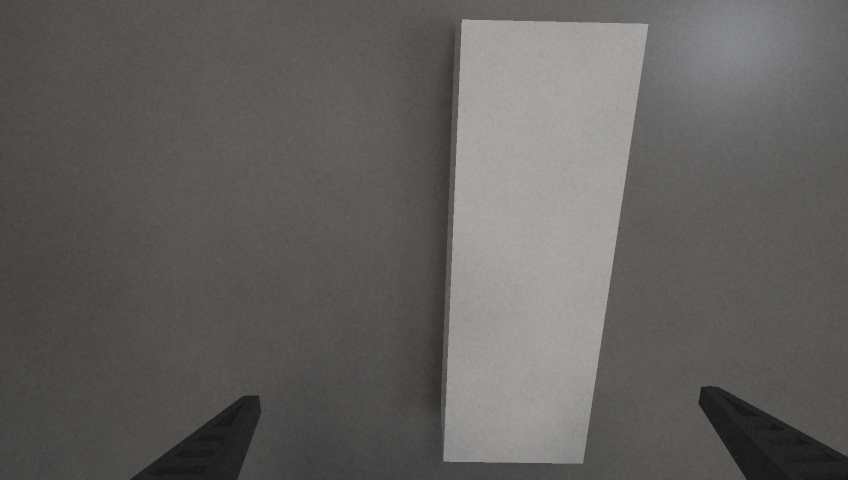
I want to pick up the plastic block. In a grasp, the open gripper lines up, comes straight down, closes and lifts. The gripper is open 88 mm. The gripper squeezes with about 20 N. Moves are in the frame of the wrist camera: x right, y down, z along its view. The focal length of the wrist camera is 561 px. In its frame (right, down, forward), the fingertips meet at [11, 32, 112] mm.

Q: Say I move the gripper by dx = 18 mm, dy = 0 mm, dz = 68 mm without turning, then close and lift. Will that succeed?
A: Yes.

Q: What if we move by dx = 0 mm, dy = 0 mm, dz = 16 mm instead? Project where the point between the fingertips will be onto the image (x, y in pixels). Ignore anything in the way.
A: [472, 379]

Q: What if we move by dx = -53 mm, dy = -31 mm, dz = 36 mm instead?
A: [267, 245]
